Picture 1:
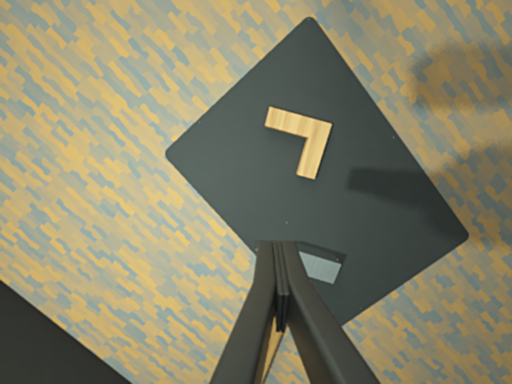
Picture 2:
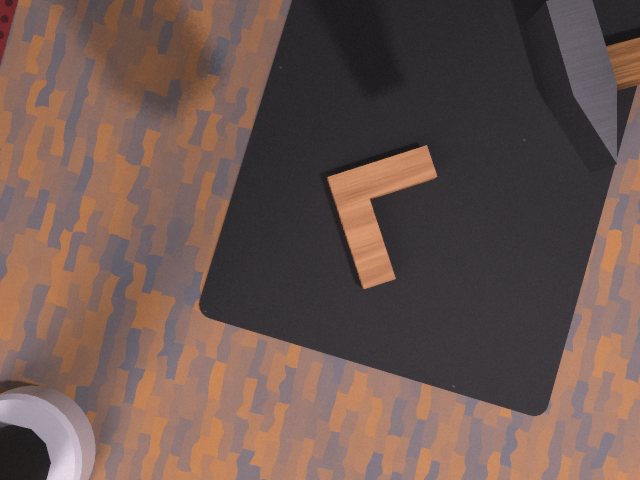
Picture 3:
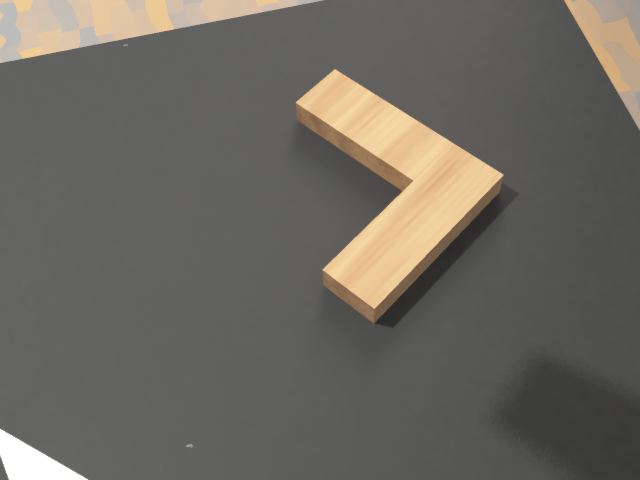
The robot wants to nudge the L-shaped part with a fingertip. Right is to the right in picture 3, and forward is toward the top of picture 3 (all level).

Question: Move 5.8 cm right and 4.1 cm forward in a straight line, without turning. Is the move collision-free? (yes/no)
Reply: yes
